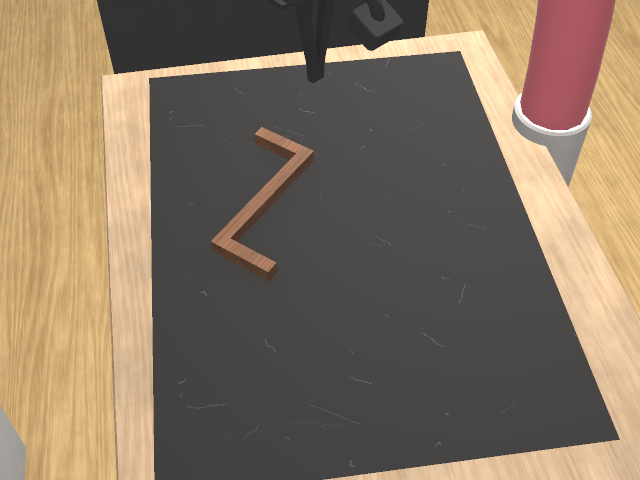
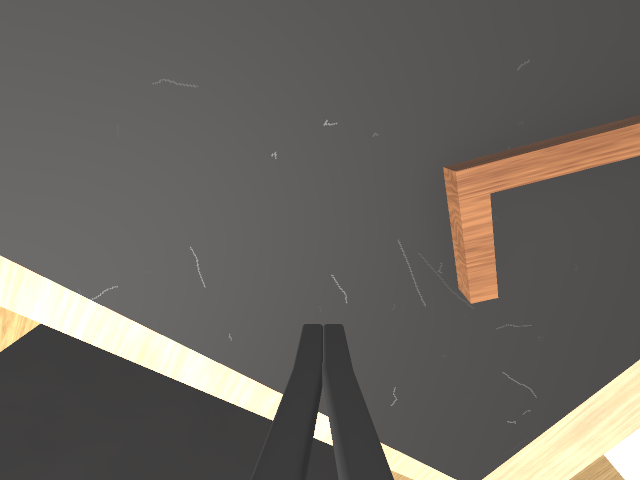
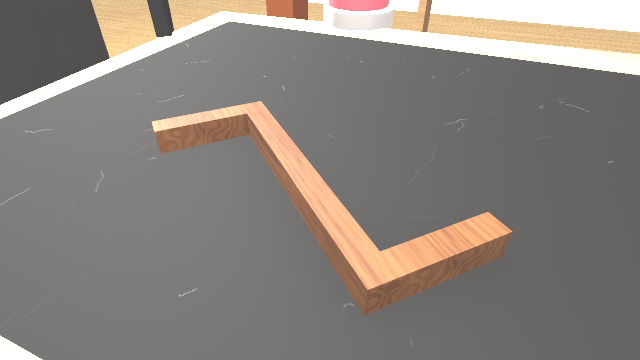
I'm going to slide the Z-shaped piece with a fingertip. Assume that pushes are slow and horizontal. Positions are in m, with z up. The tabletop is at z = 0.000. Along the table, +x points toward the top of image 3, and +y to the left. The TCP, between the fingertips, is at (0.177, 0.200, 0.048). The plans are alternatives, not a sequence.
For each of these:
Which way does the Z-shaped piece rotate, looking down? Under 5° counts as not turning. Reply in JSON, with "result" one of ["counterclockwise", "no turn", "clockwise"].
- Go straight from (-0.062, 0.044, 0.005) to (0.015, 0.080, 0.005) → {"result": "no turn"}
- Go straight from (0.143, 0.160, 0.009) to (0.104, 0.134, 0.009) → {"result": "no turn"}
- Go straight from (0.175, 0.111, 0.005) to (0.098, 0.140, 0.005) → {"result": "counterclockwise"}
